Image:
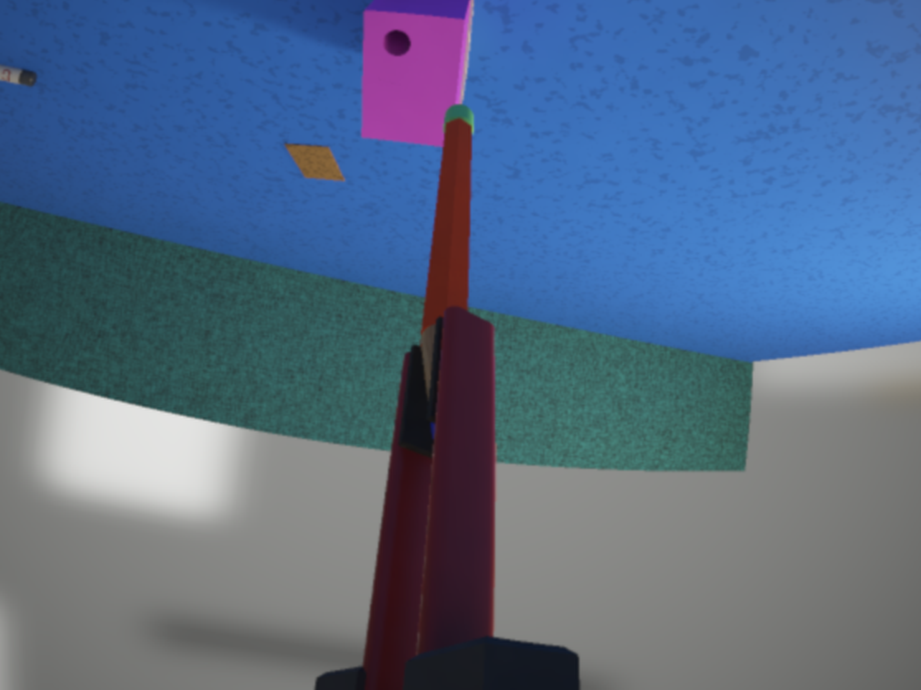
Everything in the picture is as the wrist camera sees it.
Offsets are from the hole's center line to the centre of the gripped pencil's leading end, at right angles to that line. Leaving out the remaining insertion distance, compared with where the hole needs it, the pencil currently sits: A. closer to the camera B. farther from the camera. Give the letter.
B
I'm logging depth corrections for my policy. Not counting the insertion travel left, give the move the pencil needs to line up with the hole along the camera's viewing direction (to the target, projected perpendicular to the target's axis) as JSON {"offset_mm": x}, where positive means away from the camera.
{"offset_mm": -6}
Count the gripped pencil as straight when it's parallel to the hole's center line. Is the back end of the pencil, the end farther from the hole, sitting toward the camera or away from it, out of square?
Toward the camera
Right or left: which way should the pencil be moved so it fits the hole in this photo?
left
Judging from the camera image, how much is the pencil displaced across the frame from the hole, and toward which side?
27 mm toward the right
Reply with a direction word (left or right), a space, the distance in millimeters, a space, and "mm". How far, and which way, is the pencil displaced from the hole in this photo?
right 27 mm
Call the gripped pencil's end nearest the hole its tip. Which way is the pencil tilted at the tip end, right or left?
Left
